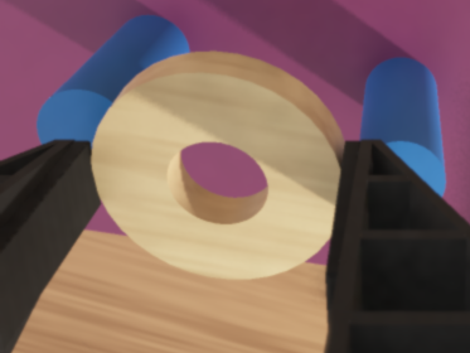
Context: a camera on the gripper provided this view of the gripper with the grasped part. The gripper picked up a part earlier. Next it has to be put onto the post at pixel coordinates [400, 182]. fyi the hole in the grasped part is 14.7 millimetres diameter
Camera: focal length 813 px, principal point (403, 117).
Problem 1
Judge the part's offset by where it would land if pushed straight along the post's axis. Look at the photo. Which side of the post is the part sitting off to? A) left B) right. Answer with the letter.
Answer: A
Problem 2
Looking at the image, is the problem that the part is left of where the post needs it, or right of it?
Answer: It's left of it.
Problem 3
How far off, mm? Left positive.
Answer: 26 mm
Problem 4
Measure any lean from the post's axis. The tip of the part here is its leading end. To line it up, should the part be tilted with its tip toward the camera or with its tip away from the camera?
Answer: Tilt it 8° with its tip away from the camera.
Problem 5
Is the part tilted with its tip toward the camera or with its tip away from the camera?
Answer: It's tilted 8° with its tip toward the camera.
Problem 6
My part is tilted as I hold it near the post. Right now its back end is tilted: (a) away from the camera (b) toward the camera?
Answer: a
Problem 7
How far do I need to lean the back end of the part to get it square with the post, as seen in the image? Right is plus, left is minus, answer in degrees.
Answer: 2°
